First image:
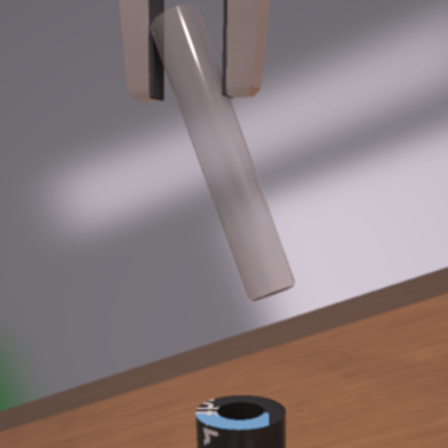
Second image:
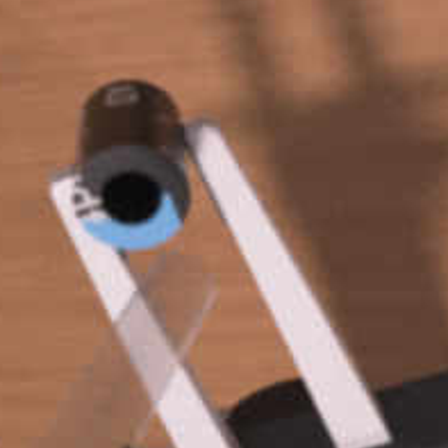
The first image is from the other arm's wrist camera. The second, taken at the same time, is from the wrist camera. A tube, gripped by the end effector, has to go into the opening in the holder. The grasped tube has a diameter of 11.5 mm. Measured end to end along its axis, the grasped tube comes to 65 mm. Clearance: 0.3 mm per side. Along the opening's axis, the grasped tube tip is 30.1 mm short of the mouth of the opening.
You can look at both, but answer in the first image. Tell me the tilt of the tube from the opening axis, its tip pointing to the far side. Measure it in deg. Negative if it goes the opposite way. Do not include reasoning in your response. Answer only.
-6
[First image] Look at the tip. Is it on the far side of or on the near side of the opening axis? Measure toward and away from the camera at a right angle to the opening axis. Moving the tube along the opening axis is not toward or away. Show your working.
The first image: tip at (272, 293), opening at (240, 410)
The second image: tip at (184, 278), opening at (131, 198)
Let g be the gap along the axis, d the offset away from the first image's camera, and s the offset to the right in the first image
s ≈ 8.3 mm
In the first image it looks 27.1 mm out along the axis: 0.93 g + 0.37 d - 0.01 s = 27.1
In the second image it looks 13.3 mm out along the axis: 0.47 g - 0.83 d - 0.3 s = 13.3
Solving: g = 30.0 mm, d = -2.0 mm
Answer: Near side
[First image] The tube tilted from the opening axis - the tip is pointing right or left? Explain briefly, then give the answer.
Tip at (272, 293)
50 mm back along its center line: (198, 85)
If it were straight, that would be at (271, 61)
The difference has a component of 74.3 px left
At about 4.57 px/mm, that's 74.3 / 4.57 = 16.3 mm
Its back end leans asin(16.3 / 50) = 19° that way, so its tip points right
Answer: Right
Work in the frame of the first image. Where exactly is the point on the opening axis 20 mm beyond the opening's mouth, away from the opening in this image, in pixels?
(238, 333)
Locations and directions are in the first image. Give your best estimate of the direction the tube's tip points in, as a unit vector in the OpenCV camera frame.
[0.35, 0.93, 0.10]
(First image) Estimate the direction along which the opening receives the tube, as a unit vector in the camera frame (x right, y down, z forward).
[0.03, 0.97, 0.24]
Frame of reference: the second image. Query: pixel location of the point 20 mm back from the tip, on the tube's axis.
(145, 345)
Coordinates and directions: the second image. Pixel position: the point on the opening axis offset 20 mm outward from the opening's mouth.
(132, 252)
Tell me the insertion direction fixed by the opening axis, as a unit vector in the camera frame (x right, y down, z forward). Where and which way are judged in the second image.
[0.09, -0.44, 0.89]
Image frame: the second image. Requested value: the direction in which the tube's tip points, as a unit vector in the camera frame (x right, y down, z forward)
[0.43, -0.43, 0.80]
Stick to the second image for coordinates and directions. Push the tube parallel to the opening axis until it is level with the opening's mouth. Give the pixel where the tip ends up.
(176, 193)
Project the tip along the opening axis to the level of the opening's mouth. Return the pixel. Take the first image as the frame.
(273, 413)
